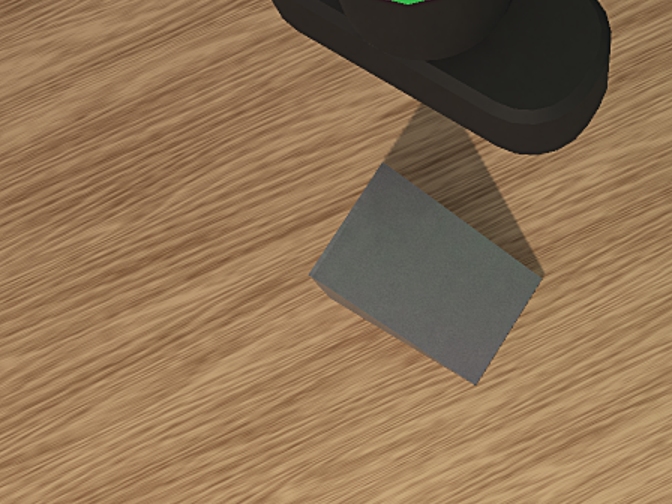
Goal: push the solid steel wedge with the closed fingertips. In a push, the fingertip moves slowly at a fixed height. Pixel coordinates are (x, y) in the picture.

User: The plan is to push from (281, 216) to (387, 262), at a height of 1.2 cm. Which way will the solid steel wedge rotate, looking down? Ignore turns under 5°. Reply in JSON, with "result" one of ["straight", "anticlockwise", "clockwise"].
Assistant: {"result": "straight"}
